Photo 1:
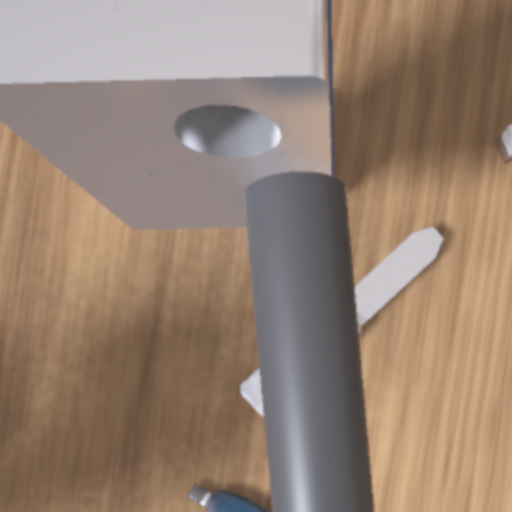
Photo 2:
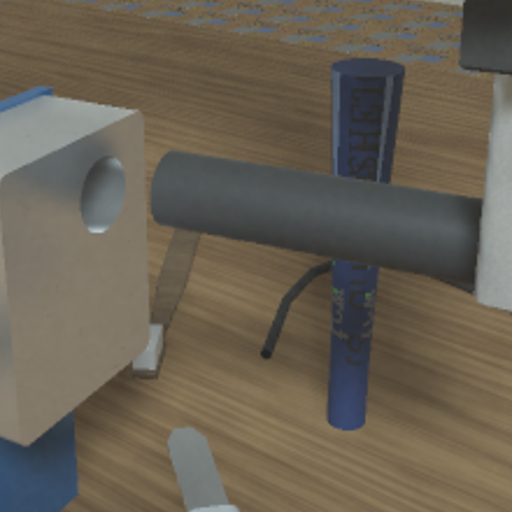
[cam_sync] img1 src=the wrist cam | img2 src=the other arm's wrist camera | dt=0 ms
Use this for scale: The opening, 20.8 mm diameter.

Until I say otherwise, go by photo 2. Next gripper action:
Tilt the grasped pipe's rear end 3° towards the camera, pivoting on its tip. Move the grasped pipe 5.3 mm down in the image and 11.9 mm towards the camera. Then slide it straight in.

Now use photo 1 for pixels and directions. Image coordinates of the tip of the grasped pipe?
(295, 194)

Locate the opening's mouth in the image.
(228, 133)

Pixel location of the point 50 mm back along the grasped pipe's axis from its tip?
(317, 443)

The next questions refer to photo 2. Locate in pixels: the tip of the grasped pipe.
(168, 188)

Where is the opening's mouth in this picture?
(103, 194)

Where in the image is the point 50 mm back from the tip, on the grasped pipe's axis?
(346, 219)

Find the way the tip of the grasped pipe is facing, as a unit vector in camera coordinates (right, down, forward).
[-0.89, -0.18, 0.42]

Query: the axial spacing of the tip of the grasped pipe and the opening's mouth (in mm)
12.1 mm

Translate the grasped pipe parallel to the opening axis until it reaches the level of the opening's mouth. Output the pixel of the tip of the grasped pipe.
(130, 180)

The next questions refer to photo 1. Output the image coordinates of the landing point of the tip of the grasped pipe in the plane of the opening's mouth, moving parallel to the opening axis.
(293, 133)
